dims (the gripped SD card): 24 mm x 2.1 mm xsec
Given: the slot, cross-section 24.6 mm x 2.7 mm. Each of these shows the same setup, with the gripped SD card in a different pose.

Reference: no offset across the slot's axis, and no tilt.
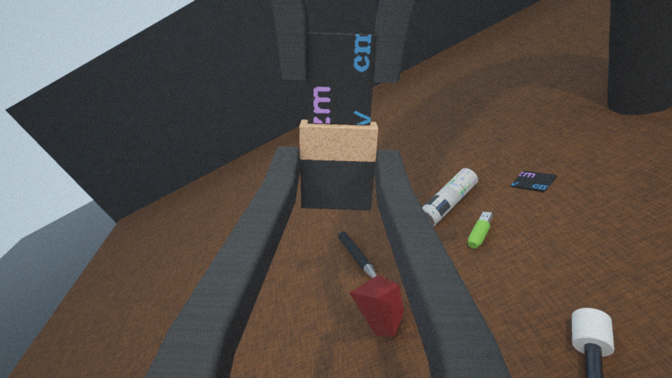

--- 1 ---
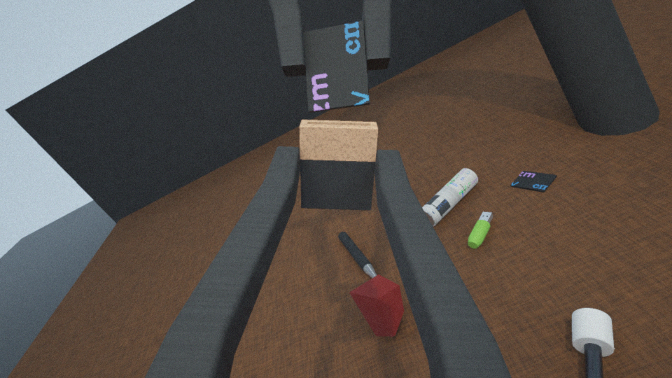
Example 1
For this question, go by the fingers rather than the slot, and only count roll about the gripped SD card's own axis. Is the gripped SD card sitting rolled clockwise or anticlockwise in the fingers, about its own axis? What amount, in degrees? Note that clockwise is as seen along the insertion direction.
12.2 degrees clockwise
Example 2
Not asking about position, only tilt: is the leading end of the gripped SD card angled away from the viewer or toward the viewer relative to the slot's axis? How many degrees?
31.6 degrees toward
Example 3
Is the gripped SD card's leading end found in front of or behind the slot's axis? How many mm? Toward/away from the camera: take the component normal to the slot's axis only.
2.3 mm behind
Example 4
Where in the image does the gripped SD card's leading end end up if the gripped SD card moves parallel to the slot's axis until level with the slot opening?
(338, 121)
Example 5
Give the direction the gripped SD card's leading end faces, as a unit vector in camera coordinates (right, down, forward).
[0.07, 1.00, -0.04]
